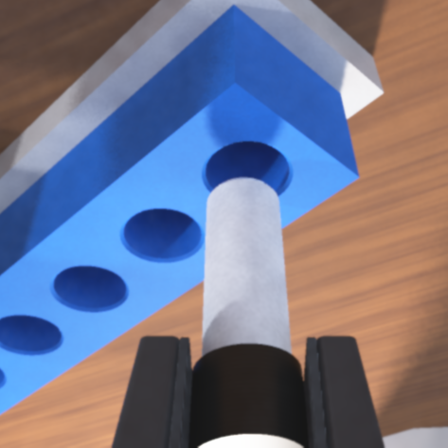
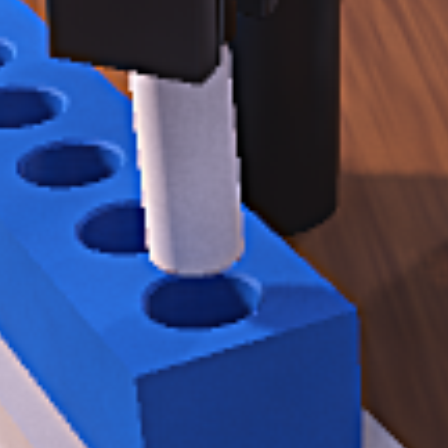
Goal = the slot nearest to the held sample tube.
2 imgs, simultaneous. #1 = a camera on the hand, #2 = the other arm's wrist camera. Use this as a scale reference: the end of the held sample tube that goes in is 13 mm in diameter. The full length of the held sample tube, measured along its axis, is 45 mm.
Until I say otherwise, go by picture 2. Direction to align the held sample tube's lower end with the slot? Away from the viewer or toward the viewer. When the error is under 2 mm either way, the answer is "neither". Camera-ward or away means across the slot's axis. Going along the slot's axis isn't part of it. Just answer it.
neither
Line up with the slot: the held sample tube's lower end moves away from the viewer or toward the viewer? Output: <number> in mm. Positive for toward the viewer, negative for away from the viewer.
1
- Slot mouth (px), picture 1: [247, 174]
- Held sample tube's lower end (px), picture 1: [243, 200]
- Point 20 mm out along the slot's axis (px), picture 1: [250, 262]
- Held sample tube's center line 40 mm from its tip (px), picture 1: [248, 426]
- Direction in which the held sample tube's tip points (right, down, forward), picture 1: [-0.02, -0.61, 0.79]
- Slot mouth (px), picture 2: [201, 297]
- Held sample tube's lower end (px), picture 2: [197, 256]
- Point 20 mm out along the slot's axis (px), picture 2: [189, 167]
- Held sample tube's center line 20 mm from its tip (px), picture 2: [185, 123]
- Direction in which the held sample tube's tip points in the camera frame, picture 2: [0.04, 0.83, 0.56]
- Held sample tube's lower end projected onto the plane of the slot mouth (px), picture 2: [200, 294]
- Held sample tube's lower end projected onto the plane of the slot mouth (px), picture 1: [242, 176]
